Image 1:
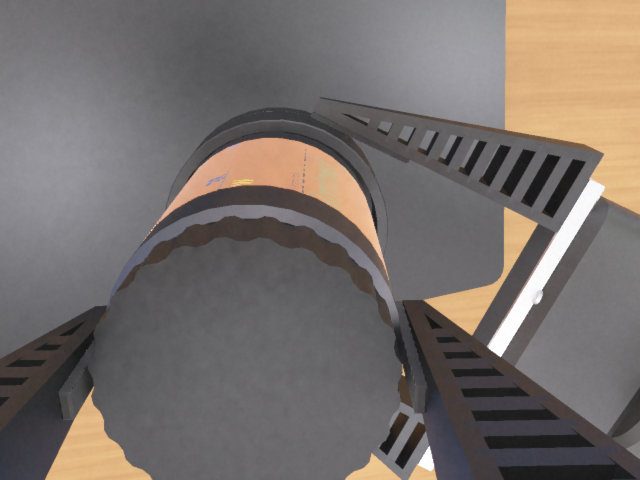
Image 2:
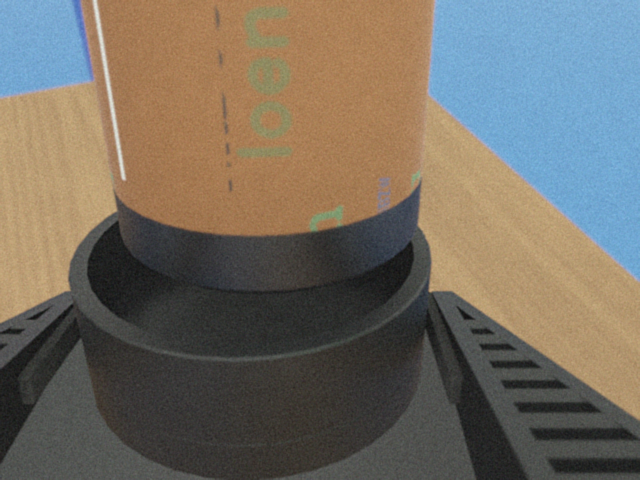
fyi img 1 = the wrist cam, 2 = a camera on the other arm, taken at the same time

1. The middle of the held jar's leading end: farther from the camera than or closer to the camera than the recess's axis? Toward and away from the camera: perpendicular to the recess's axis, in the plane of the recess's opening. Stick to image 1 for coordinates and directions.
closer

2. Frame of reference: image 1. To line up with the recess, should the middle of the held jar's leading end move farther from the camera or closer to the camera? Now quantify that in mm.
farther, 4.1 mm

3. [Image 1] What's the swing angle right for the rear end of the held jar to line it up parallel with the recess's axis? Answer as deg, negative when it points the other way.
1

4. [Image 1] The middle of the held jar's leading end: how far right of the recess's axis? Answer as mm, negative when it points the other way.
-0.6

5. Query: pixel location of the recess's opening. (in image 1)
(276, 232)

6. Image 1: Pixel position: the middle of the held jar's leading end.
(275, 224)

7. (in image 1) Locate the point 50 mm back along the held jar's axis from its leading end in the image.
(264, 287)

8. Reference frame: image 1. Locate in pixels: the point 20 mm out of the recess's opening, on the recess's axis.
(273, 253)

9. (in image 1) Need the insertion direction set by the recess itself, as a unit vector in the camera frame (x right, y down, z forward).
[-0.02, -0.33, 0.94]

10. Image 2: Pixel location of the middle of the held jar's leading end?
(271, 219)

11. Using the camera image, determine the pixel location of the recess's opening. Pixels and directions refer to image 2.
(253, 244)

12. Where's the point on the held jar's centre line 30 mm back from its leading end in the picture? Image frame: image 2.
(265, 73)

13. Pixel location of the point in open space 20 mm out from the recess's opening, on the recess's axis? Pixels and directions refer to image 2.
(248, 153)

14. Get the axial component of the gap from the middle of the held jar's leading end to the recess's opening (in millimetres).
4.9 mm

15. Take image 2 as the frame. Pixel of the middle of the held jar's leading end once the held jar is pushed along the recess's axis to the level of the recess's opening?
(272, 240)

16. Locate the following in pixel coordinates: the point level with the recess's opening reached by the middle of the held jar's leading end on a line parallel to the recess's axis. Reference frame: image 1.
(276, 219)

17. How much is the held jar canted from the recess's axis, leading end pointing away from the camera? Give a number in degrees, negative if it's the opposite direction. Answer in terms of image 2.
-1

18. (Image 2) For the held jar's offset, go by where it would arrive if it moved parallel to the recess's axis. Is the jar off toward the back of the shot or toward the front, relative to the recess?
Toward the back

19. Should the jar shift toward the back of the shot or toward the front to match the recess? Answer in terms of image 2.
Toward the front
